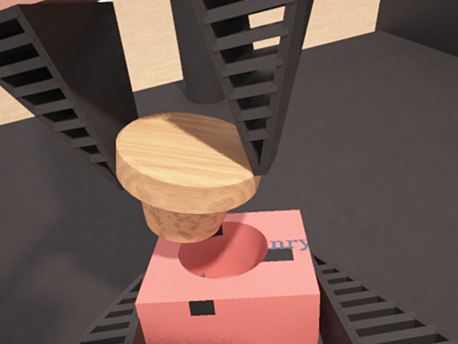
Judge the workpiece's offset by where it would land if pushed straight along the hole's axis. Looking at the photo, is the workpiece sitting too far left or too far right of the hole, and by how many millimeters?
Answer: Too far left, 11.3 mm
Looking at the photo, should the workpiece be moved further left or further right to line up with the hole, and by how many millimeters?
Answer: Further right, 11.3 mm
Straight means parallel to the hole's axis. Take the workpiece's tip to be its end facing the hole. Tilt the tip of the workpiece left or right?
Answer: Right
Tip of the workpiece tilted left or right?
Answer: Left
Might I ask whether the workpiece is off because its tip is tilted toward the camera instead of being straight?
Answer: No
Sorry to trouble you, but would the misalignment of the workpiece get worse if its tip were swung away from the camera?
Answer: Yes
